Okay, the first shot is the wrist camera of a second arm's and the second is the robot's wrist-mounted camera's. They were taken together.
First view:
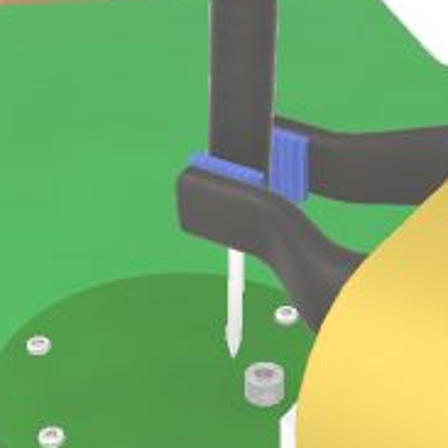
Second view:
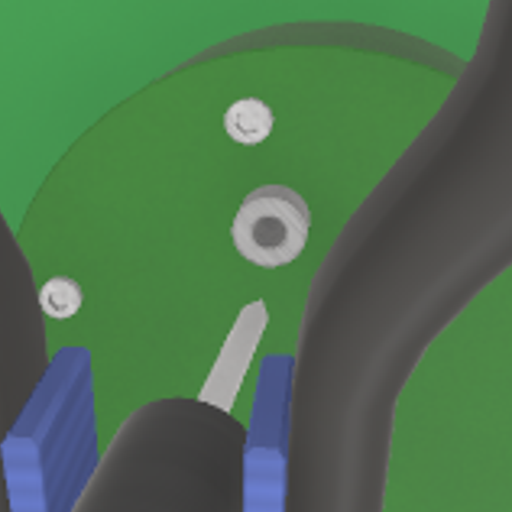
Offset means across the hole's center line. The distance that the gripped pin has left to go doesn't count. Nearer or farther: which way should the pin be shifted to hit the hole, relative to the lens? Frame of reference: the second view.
Nearer
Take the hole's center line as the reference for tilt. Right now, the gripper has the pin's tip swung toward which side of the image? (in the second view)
Right
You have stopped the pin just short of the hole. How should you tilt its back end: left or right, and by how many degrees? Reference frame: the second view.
Right, 3°
